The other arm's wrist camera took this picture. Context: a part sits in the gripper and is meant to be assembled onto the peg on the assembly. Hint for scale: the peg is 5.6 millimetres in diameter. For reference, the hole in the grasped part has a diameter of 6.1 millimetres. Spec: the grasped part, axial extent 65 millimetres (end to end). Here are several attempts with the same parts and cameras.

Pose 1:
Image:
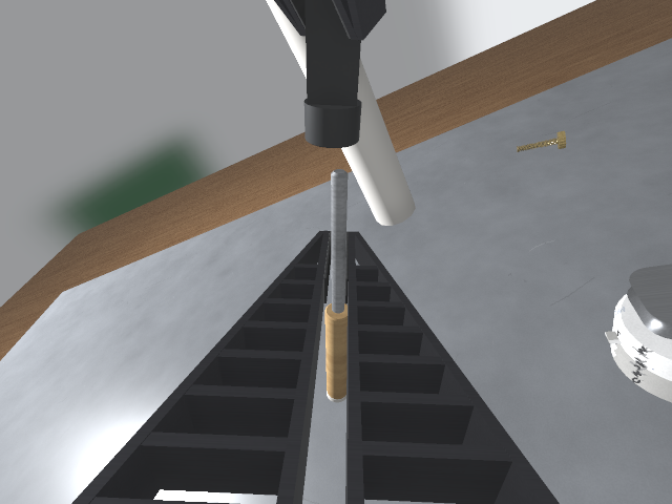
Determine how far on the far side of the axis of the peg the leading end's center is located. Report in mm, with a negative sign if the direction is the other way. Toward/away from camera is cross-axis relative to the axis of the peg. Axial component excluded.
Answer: -2.0
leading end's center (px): [332, 139]
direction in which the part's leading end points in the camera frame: [-0.03, 0.80, 0.60]

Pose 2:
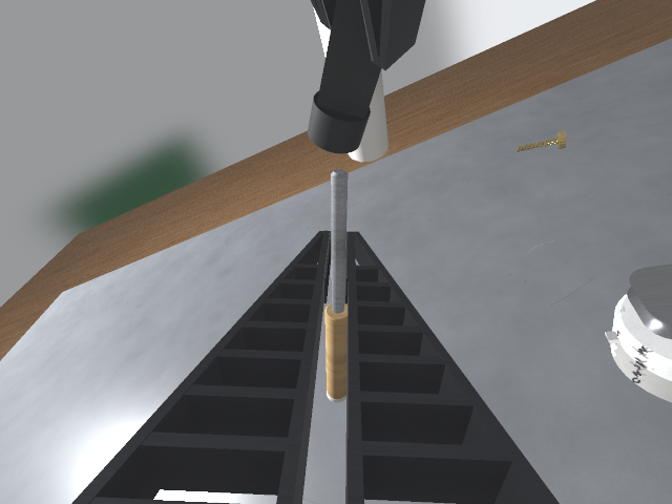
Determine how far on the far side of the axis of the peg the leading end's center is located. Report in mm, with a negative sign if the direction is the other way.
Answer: -1.6
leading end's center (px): [334, 137]
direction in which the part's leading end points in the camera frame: [-0.22, 0.59, 0.77]

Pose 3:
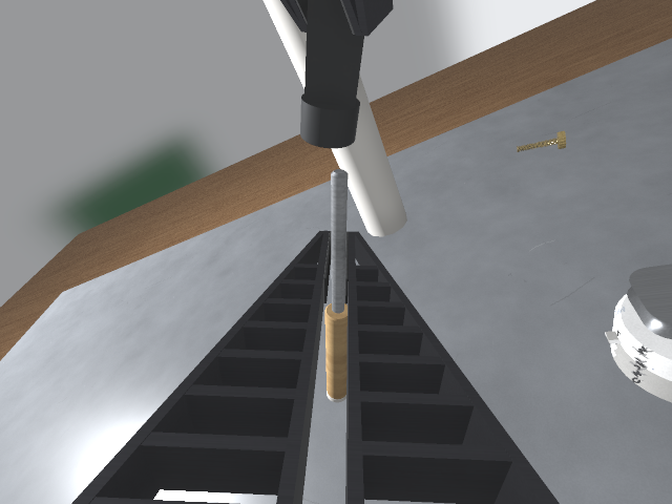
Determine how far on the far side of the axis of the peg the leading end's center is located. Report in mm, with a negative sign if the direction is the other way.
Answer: -3.4
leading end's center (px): [327, 136]
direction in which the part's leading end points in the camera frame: [-0.10, 0.75, 0.66]

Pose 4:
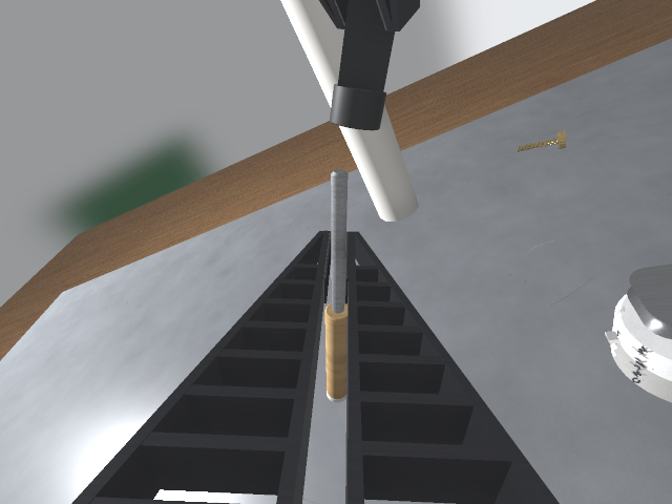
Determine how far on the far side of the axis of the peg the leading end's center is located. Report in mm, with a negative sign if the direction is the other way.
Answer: 6.6
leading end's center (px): [354, 125]
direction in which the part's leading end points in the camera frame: [-0.14, 0.87, 0.48]

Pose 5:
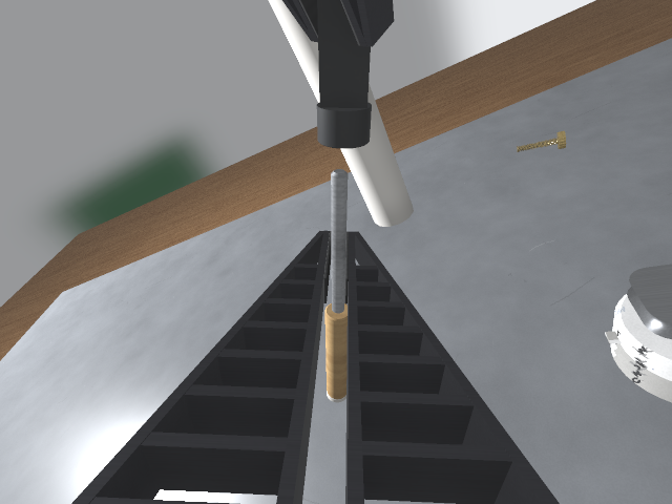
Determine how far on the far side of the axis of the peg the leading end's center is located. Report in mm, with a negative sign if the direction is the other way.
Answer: 2.1
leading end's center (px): [343, 140]
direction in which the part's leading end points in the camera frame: [0.00, 0.82, 0.58]

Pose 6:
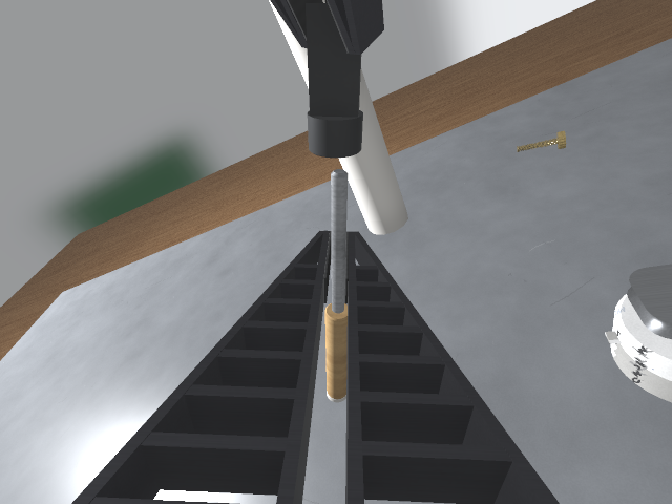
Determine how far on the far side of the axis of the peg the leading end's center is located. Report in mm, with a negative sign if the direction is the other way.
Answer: -1.4
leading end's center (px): [335, 149]
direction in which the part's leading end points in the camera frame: [0.00, 0.81, 0.58]

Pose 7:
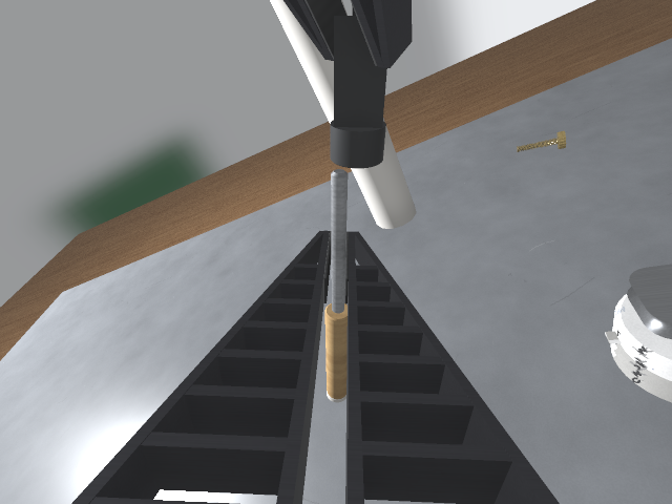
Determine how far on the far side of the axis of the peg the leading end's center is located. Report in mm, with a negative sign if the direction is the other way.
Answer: -3.0
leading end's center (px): [356, 158]
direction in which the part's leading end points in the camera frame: [0.00, 0.81, 0.58]

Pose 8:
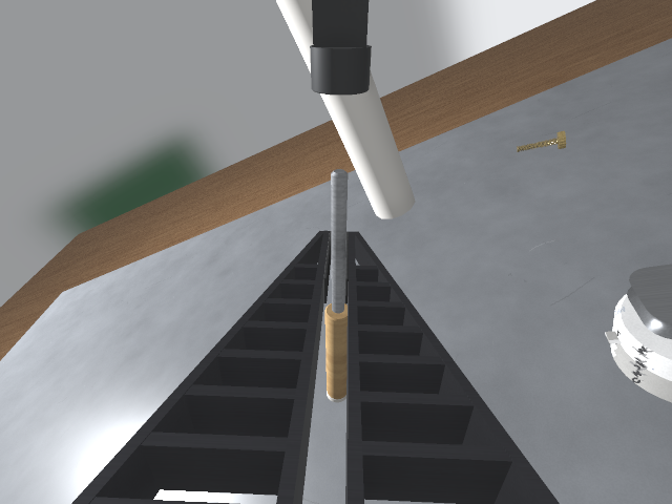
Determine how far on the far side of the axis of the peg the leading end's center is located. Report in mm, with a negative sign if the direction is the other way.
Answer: 0.0
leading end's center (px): [340, 89]
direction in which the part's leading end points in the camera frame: [0.00, 0.81, 0.58]
